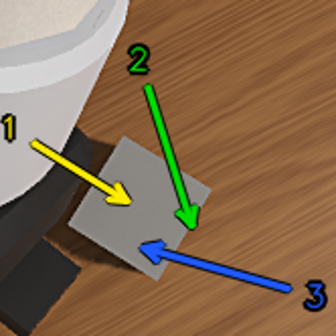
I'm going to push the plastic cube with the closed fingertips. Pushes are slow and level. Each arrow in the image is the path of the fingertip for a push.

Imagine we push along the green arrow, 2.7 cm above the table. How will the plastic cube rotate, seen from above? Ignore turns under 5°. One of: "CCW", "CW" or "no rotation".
CW
